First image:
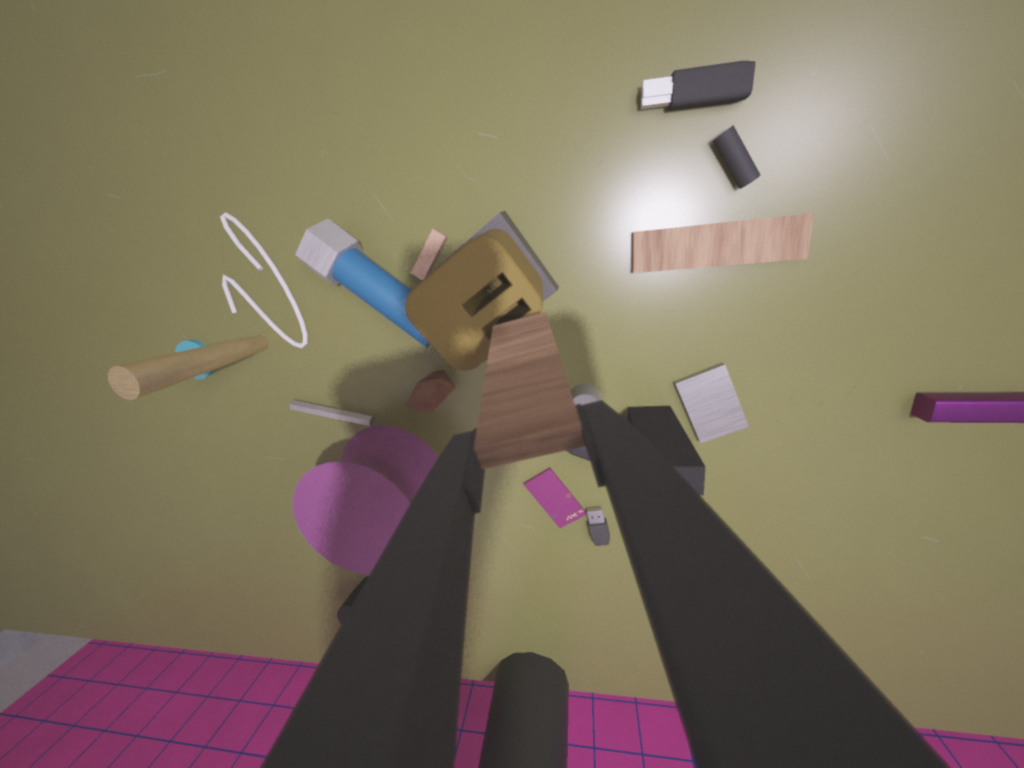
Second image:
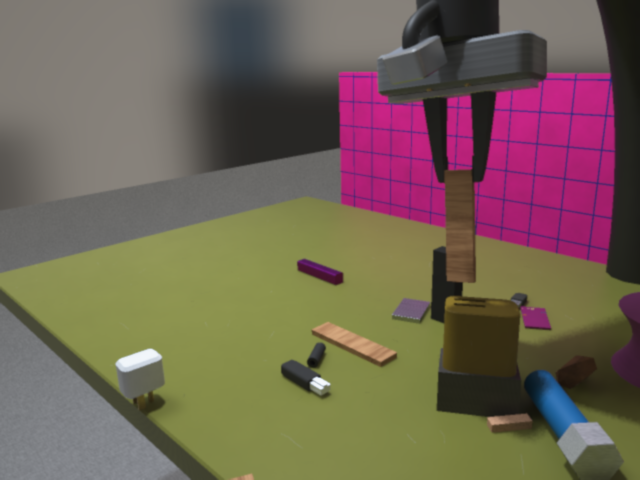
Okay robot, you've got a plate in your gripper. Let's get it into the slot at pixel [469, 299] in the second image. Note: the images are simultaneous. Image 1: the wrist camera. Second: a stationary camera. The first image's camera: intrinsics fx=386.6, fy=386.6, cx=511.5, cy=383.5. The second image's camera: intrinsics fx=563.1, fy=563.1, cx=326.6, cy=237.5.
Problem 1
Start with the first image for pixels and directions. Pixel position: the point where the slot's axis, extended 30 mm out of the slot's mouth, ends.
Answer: [499, 339]
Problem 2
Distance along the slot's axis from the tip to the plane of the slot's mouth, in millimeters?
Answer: 16 mm
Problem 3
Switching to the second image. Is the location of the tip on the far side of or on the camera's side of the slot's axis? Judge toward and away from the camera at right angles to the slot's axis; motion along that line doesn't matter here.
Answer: Far side
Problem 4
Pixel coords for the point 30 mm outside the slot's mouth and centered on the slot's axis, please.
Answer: [471, 267]
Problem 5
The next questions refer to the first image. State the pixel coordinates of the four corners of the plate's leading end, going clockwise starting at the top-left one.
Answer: [492, 325], [545, 311], [548, 324], [496, 338]
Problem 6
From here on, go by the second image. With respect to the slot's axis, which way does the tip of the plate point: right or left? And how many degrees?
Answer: Right, 4°
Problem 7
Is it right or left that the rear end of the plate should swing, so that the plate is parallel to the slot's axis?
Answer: Right
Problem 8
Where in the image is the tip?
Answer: [461, 281]
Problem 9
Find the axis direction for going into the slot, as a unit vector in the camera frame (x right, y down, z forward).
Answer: [-0.01, 0.98, 0.18]
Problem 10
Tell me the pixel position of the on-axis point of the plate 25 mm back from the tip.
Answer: [460, 253]
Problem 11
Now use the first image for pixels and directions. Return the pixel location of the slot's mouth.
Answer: [505, 320]
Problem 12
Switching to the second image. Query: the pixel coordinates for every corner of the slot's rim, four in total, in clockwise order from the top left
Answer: [454, 297], [485, 299], [485, 302], [454, 300]
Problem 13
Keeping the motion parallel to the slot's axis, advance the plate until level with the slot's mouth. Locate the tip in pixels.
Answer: [460, 298]
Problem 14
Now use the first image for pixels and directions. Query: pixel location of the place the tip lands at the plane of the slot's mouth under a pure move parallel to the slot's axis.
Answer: [522, 315]
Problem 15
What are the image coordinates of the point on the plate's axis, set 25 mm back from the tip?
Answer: [522, 342]
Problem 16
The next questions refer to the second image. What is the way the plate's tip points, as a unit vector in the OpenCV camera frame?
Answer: [0.05, 0.99, 0.13]
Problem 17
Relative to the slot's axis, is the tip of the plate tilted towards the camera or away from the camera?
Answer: Towards
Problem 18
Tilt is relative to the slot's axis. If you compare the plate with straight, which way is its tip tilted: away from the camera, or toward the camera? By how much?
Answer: Toward the camera, 2 degrees
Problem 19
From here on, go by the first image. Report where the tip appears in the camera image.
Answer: [520, 325]
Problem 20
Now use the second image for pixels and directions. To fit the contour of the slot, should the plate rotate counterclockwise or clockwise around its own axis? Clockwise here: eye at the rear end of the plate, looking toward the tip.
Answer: Counterclockwise
